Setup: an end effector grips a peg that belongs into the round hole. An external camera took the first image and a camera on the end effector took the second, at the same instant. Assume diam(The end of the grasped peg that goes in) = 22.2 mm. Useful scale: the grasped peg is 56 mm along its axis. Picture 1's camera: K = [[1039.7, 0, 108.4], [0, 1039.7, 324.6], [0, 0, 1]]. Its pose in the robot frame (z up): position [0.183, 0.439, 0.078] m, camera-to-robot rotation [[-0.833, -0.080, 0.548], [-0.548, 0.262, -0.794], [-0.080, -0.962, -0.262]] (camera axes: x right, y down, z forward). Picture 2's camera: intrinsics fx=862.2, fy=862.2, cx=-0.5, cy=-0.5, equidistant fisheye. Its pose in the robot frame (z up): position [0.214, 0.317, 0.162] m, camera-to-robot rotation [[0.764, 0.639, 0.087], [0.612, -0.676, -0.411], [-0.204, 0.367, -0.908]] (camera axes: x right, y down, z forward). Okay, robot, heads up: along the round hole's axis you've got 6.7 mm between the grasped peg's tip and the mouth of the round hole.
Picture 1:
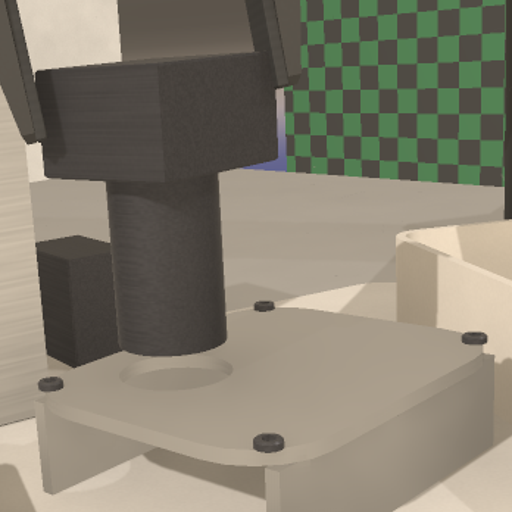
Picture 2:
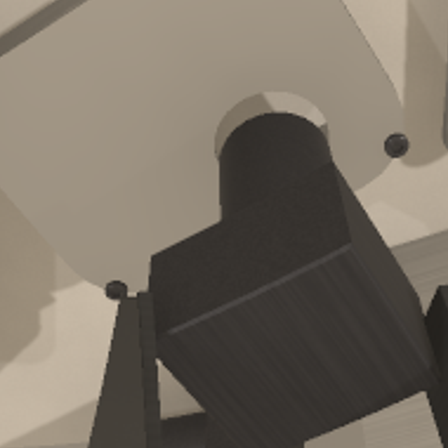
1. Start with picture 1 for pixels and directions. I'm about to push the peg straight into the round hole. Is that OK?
Yes. It's lined up and straight, so push it straight in.
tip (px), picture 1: (172, 340)
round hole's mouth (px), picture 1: (175, 371)
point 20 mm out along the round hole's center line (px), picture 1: (169, 277)
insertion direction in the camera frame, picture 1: [0.08, 0.96, 0.26]
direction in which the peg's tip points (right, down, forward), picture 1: [0.08, 0.96, 0.26]
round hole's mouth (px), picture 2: (271, 143)
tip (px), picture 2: (275, 161)
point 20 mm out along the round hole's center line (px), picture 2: (279, 199)
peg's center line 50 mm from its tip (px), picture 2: (296, 340)
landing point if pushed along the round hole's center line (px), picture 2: (272, 144)
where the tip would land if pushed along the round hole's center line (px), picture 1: (174, 371)
